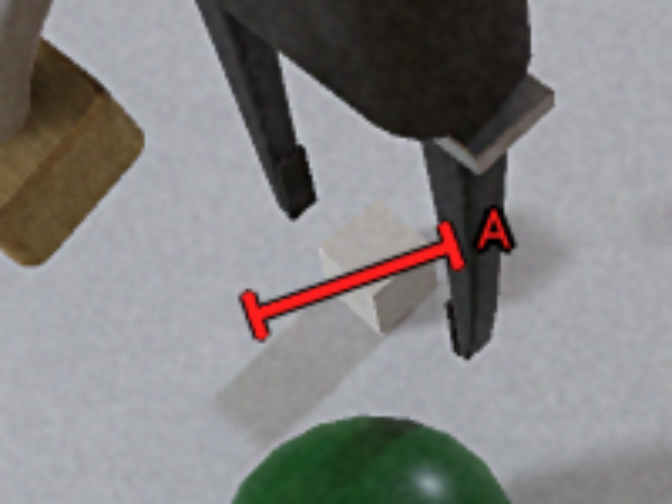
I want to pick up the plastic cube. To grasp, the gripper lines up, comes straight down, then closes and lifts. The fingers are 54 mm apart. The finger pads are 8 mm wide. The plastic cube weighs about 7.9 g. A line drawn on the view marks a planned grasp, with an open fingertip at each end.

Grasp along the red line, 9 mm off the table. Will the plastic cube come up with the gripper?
Yes.
